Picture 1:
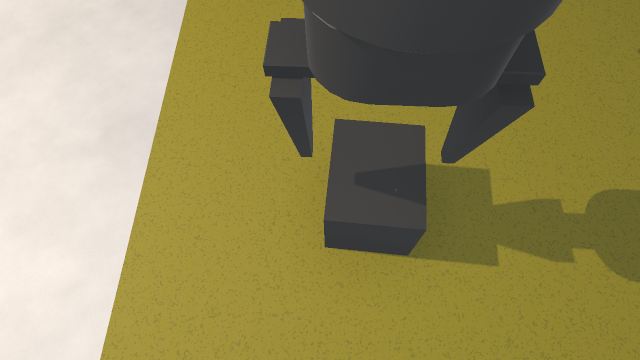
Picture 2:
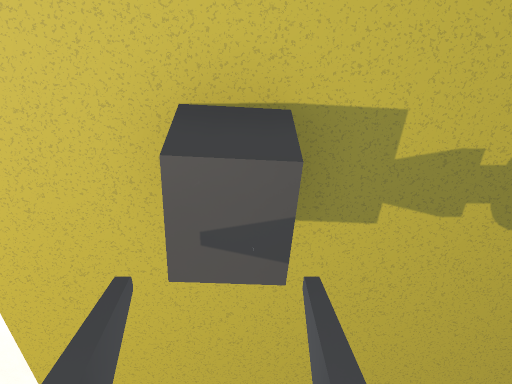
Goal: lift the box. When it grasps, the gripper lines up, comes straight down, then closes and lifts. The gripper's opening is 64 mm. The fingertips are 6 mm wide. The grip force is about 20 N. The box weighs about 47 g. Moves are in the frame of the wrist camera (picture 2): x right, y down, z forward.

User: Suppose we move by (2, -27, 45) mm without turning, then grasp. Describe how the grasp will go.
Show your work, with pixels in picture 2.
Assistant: Open fingertips: (163, 205) and (296, 206)
Their height above the table: 27 mm
Way in: clear.
The fingers overlap it by 26 mm from their tips.
Width at the pads: 54 mm
Once gripped, the pads press on it head-on.
Weight: about 47 g
Center of mass: (231, 193), 7 mm horizontally from the middle of where it's gripped
The pads can hold that.
Answer: It's held firmly, and lifts cleanly.

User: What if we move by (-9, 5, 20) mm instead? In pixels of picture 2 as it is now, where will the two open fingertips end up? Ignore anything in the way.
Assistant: (125, 283) and (277, 283)

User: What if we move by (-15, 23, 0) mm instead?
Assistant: (92, 342) and (264, 342)

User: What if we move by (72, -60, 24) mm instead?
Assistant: (314, 129) and (461, 131)

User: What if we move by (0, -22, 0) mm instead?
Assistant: (132, 222) and (303, 222)

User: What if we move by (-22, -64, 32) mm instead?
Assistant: (103, 124) and (245, 125)

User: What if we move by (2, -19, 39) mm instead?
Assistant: (161, 222) and (297, 223)
